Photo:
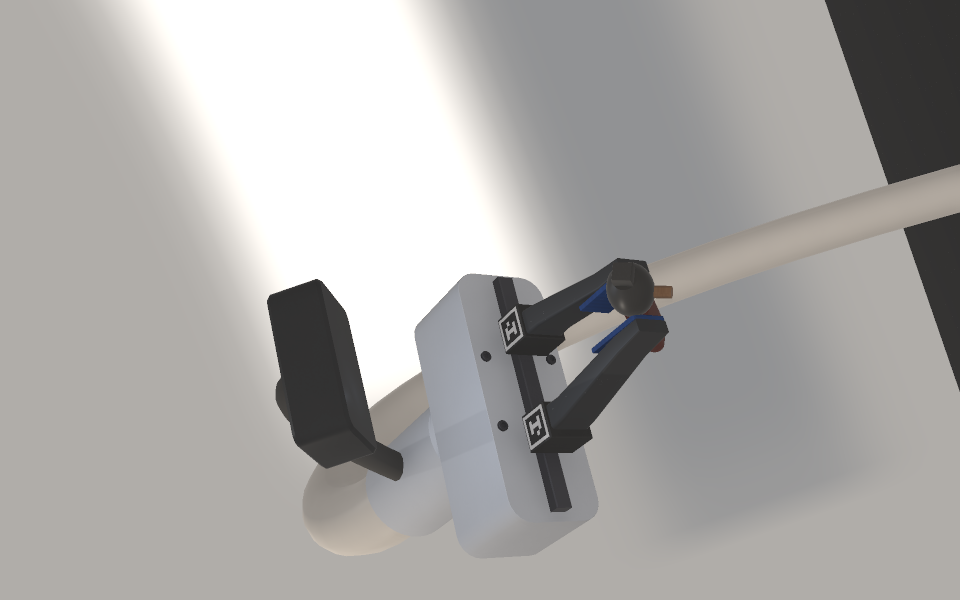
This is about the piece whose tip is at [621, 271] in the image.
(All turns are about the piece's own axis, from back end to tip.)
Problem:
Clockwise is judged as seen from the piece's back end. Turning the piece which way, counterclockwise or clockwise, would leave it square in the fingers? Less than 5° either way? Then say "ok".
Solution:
clockwise
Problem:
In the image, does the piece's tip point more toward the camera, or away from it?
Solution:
toward
